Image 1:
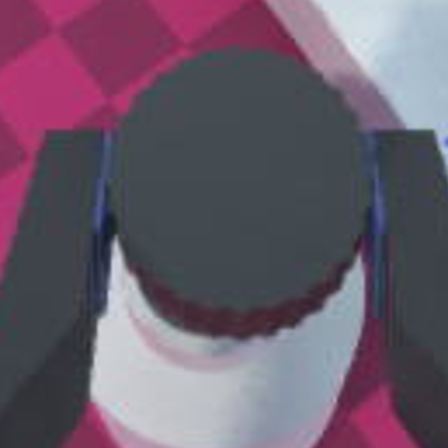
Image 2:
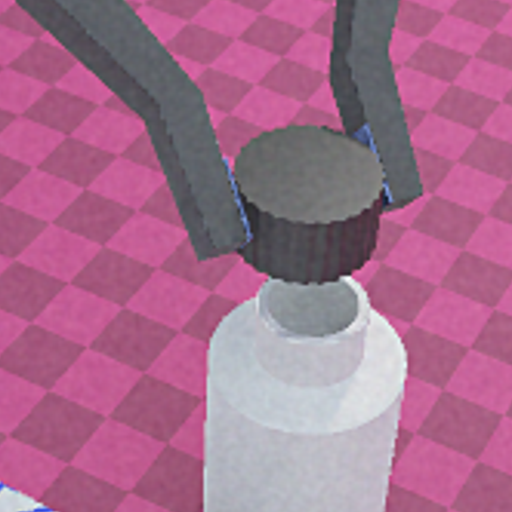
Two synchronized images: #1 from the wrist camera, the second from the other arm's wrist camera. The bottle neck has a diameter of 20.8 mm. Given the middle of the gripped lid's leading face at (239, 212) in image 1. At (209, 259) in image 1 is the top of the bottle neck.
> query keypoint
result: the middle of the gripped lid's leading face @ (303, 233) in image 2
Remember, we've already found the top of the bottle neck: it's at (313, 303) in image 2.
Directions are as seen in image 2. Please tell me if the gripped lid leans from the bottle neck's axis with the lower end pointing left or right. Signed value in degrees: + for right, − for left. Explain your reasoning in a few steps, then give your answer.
Lower end at (303, 233)
10 mm back along its center line: (307, 190)
If it were straight, that would be at (307, 190)
The difference has a component of 0.0 px right
At about 5.94 px/mm, that's 0.0 / 5.94 = 0.0 mm
Its top leans asin(0.0 / 10) = 0° that way
Final answer: 0
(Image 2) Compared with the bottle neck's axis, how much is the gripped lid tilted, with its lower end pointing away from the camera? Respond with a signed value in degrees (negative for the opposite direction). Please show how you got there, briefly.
If it were straight, the gripped lid would be seen about 47° from end-on
It's seen about 47° from end-on
Its top leans 47 - 47 = 0°
Final answer: 0
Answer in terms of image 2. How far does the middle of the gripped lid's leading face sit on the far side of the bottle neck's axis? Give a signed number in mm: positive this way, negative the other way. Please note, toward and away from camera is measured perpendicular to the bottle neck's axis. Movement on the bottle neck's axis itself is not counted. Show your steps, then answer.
Image 2: lower end at (303, 233), bottle neck at (313, 303)
Image 1: lower end at (239, 212), bottle neck at (209, 259)
Let g be the gap along the axis, d the offset away from image 2's camera, and s the offset to the right in image 2
s ≈ -2.8 mm
In image 2 it looks 11.9 mm out along the axis: 0.7 g + 0.71 d = 11.9
In image 1 it looks 4.4 mm out along the axis: 0.22 g - 0.82 d + 0.53 s = 4.4
Solving: g = 19.1 mm, d = -2.1 mm
Final answer: -2.1
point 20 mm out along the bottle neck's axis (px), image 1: (205, 213)
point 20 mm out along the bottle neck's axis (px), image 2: (321, 222)
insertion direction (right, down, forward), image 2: [-0.10, 0.71, 0.70]
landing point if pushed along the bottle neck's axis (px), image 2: (297, 309)
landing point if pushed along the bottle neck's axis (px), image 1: (239, 255)
